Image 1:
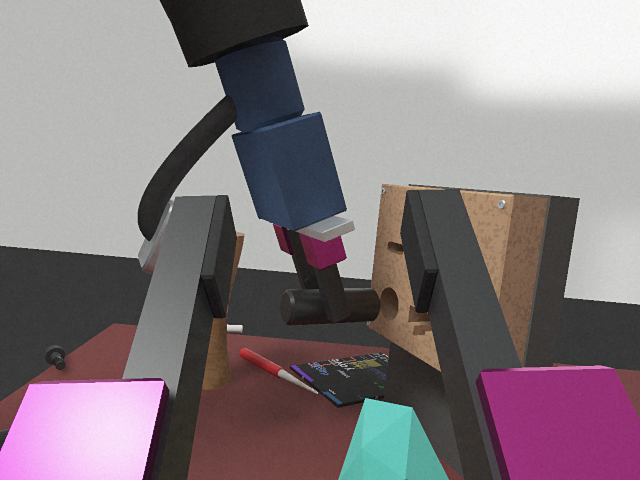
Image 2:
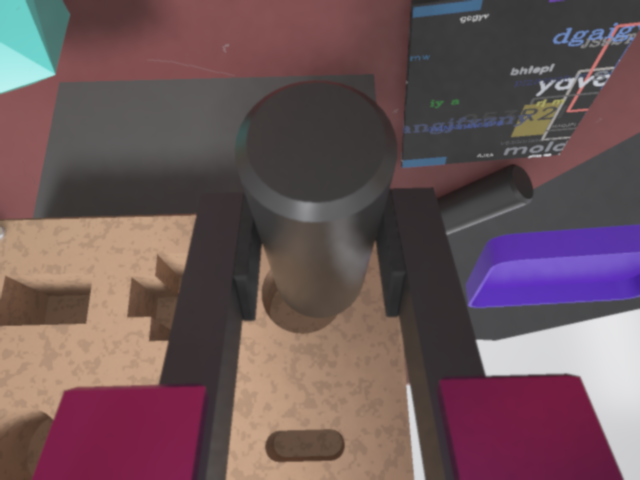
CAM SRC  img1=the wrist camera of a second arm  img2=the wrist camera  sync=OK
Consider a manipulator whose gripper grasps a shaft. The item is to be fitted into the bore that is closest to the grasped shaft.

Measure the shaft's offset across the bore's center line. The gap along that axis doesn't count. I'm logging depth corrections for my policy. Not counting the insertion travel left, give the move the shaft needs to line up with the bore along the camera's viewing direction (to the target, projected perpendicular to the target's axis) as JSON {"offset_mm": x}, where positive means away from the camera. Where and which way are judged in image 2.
{"offset_mm": -1}
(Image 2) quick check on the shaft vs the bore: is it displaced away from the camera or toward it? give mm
away from the camera, 1 mm
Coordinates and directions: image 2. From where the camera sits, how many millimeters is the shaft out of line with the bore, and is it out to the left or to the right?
5 mm, to the right
